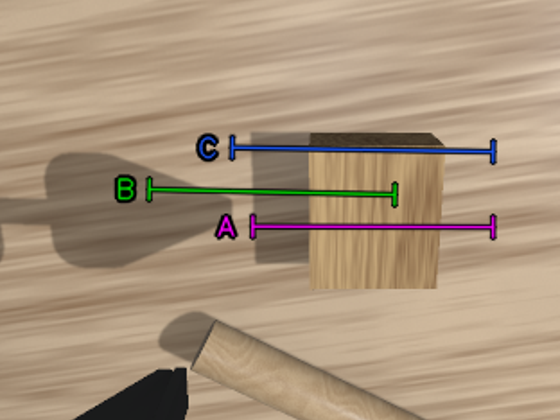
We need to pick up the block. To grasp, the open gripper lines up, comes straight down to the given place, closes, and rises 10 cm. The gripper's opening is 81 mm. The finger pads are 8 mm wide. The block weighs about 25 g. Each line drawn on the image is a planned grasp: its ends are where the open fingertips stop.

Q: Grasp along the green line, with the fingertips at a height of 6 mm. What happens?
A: A finger hits the block on the way in.
